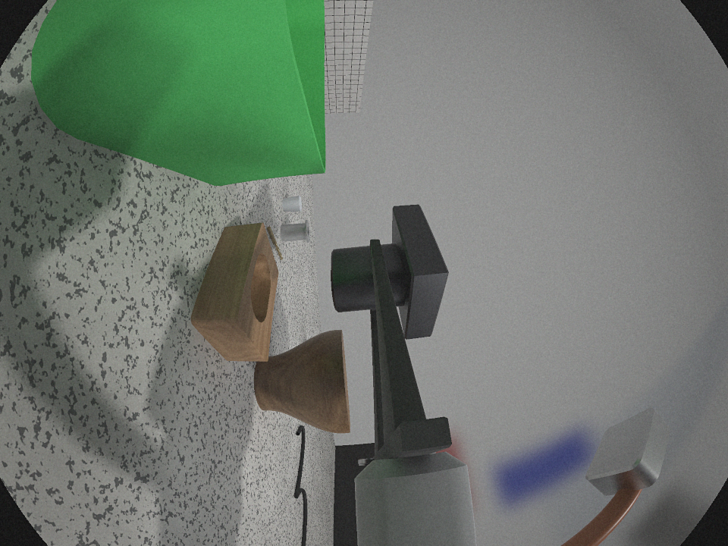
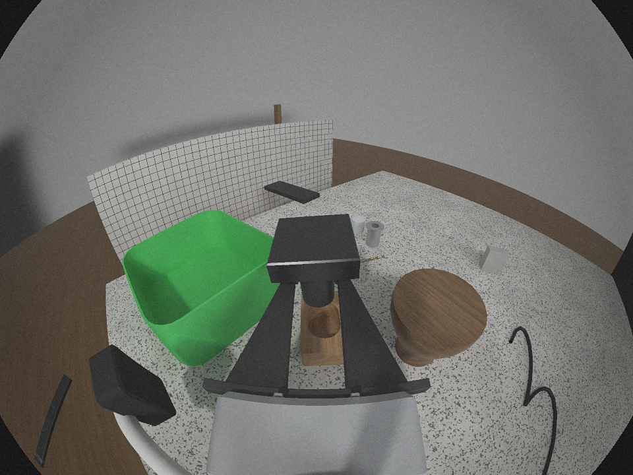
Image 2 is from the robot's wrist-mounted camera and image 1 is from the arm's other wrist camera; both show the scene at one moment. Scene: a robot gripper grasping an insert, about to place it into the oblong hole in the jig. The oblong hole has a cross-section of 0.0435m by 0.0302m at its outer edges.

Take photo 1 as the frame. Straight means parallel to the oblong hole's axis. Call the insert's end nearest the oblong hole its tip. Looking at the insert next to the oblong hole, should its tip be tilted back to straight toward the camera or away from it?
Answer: Its tip should be tilted back toward the camera.
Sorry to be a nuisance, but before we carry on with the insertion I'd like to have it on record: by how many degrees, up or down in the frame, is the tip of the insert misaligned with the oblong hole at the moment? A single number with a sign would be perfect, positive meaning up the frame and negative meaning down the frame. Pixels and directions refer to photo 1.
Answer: -2°
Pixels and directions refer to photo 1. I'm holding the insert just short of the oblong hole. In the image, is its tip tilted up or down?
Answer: Down
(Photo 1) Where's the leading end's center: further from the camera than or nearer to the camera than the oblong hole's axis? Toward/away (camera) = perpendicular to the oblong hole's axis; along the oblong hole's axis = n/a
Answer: Nearer
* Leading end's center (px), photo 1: (334, 280)
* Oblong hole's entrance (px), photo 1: (261, 286)
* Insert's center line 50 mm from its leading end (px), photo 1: (423, 271)
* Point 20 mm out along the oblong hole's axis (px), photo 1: (294, 284)
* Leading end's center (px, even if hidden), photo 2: (318, 289)
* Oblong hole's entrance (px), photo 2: (323, 318)
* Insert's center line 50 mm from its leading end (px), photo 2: (313, 237)
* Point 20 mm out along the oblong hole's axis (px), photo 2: (324, 305)
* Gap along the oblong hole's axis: 43.3 mm
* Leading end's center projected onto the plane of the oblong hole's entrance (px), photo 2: (318, 321)
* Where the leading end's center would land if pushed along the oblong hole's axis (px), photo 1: (258, 284)
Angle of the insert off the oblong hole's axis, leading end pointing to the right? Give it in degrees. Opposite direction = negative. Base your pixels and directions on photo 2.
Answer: 4
